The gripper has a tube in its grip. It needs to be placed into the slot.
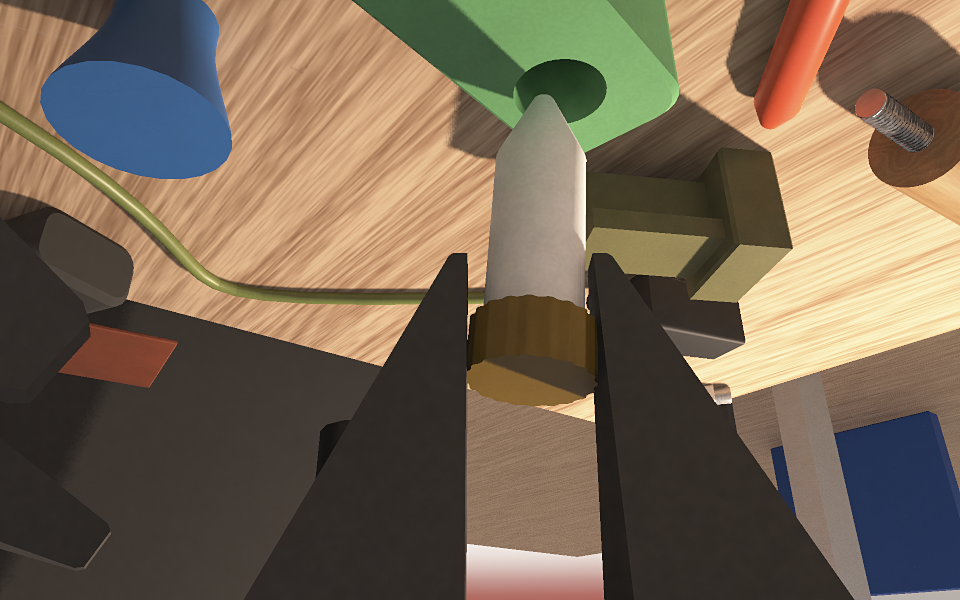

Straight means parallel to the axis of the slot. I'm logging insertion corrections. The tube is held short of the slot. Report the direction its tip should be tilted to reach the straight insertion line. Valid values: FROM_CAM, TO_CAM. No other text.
TO_CAM
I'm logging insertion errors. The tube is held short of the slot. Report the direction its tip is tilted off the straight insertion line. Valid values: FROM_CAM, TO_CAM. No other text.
FROM_CAM
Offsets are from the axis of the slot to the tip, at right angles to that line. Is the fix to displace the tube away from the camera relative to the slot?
No
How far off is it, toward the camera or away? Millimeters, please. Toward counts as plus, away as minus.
-1.5 mm
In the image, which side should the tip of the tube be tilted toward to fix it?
Left
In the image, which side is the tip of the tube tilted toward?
Right
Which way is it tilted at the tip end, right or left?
right
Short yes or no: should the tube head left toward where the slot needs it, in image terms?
No
